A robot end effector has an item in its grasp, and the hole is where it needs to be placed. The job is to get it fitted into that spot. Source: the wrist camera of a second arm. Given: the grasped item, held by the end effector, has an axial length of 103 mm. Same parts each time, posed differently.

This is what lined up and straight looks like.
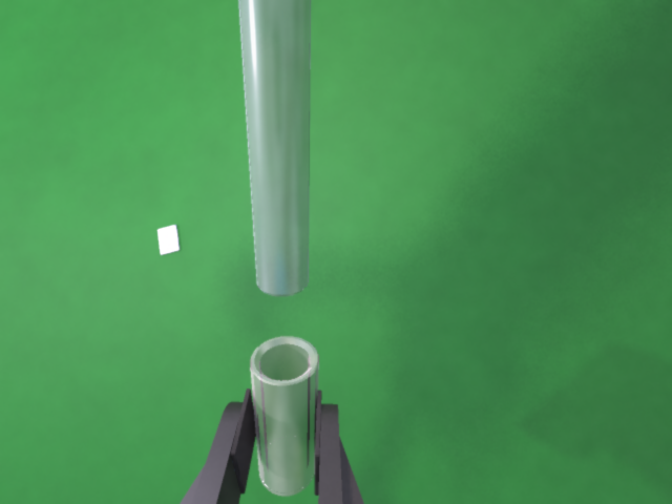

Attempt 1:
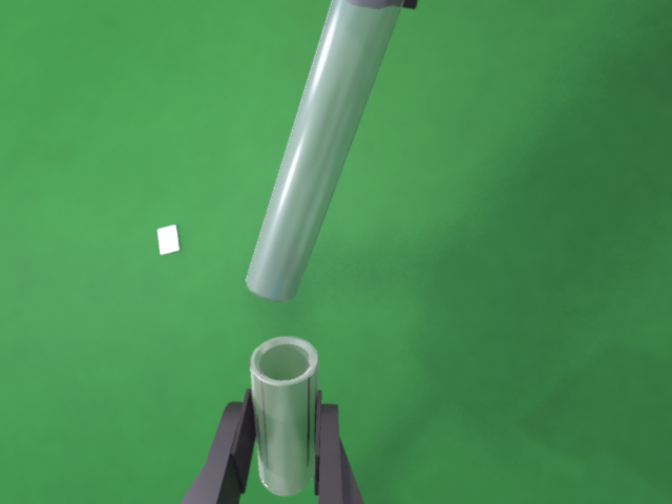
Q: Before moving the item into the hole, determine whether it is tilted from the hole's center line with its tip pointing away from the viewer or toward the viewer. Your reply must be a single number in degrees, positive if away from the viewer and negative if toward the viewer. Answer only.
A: -2.5
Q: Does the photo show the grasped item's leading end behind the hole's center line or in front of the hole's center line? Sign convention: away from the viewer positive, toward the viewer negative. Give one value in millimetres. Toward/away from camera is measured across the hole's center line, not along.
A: -1
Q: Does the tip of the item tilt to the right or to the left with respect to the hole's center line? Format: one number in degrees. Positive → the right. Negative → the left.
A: -18.7
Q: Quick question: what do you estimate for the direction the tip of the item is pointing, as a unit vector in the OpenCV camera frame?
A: [-0.34, 0.89, 0.29]

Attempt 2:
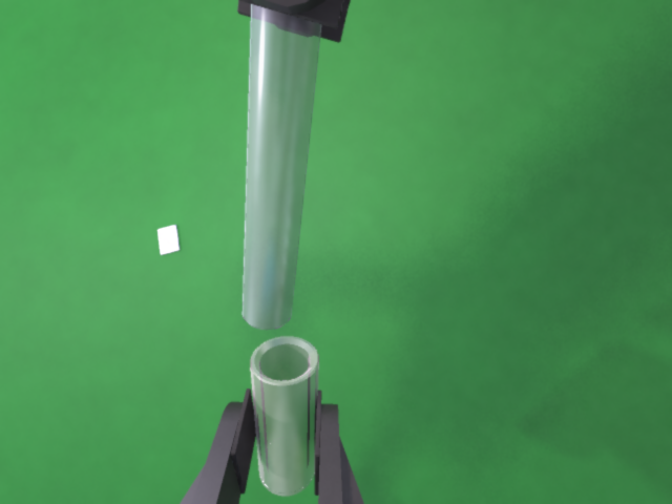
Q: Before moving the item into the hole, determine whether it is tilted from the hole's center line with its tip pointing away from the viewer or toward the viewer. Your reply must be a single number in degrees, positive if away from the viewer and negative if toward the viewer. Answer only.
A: 1.2
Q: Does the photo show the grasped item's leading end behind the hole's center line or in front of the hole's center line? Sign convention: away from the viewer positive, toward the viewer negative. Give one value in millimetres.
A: 1
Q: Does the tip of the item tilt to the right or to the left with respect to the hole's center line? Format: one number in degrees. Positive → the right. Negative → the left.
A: -5.5
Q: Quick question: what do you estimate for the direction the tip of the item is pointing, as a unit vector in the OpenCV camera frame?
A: [-0.13, 0.90, 0.41]

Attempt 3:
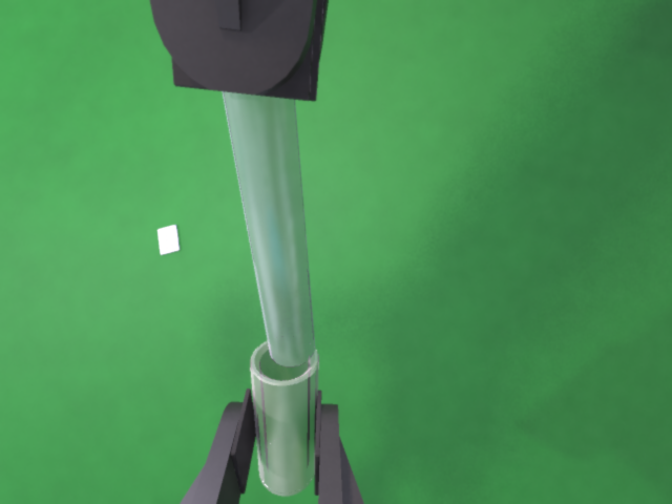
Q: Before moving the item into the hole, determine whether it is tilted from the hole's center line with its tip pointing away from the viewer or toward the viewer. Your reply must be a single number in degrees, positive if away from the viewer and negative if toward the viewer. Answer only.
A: 5.6
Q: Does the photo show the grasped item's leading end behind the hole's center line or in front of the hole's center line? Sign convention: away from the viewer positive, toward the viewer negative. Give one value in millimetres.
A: 1
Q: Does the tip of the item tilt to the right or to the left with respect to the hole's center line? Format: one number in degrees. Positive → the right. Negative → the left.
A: 4.8
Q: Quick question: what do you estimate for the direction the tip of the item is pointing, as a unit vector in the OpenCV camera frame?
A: [0.04, 0.86, 0.50]

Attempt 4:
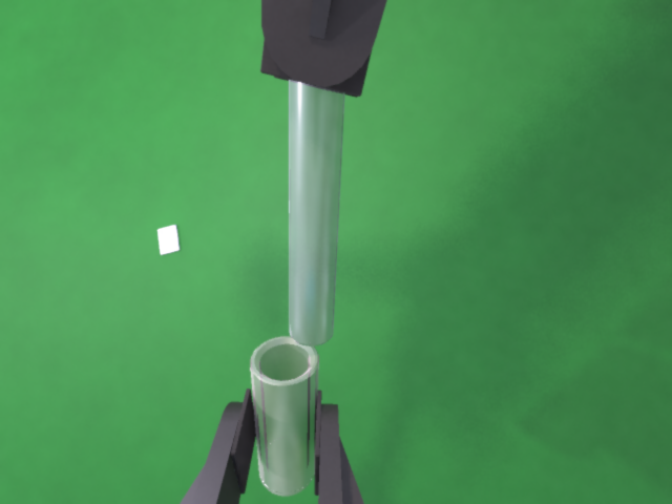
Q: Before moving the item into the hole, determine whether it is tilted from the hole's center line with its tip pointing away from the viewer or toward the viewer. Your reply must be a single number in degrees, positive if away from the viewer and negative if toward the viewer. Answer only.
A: -4.3
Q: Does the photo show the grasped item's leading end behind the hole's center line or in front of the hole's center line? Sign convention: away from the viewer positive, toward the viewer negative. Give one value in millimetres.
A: 6
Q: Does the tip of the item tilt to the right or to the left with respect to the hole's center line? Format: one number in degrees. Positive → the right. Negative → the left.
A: -0.6
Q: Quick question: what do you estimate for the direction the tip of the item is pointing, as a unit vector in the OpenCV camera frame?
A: [-0.04, 0.94, 0.34]

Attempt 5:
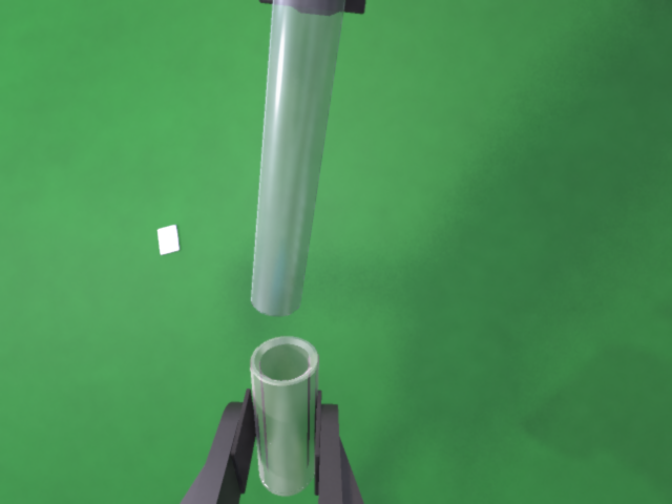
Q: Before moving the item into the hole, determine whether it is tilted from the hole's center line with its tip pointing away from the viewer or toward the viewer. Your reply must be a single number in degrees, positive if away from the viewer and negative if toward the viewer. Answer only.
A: 1.4
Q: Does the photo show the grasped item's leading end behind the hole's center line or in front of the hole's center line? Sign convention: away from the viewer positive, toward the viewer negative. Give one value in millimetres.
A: 1
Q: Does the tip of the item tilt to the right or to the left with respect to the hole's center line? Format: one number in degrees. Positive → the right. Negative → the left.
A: -7.0
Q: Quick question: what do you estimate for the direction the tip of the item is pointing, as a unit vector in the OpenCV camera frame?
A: [-0.16, 0.90, 0.40]

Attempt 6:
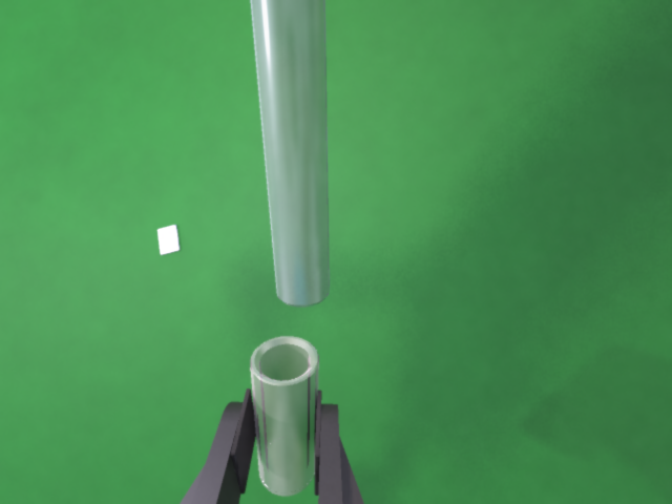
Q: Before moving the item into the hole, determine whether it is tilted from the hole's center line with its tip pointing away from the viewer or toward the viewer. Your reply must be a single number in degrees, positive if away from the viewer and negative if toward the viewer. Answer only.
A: -0.6
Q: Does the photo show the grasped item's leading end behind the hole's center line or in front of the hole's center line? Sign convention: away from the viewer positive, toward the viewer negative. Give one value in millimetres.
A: -4
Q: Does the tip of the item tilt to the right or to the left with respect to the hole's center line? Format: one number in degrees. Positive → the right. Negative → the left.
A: 2.6
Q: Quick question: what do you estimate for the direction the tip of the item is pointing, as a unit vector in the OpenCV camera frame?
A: [0.01, 0.92, 0.40]

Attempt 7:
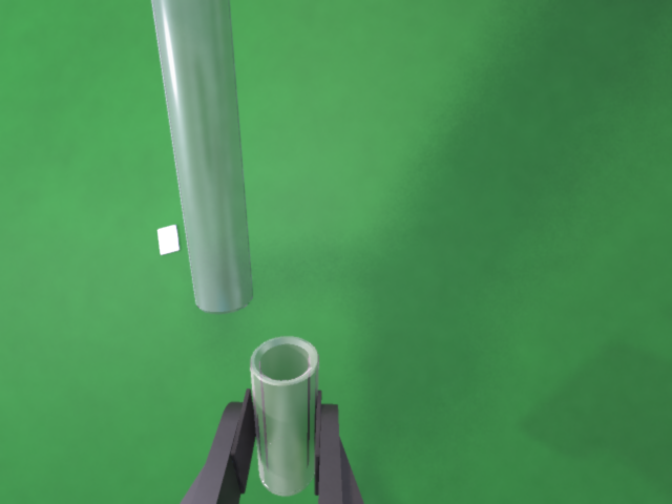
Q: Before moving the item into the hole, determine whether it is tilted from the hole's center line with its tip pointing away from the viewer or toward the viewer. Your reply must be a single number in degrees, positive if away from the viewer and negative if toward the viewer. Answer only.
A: -4.7
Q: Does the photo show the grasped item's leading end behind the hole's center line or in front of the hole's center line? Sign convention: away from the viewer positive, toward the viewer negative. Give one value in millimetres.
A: -4
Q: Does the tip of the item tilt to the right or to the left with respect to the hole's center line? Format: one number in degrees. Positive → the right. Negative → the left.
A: 0.5
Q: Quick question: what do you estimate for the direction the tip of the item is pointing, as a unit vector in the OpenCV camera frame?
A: [-0.01, 0.94, 0.33]
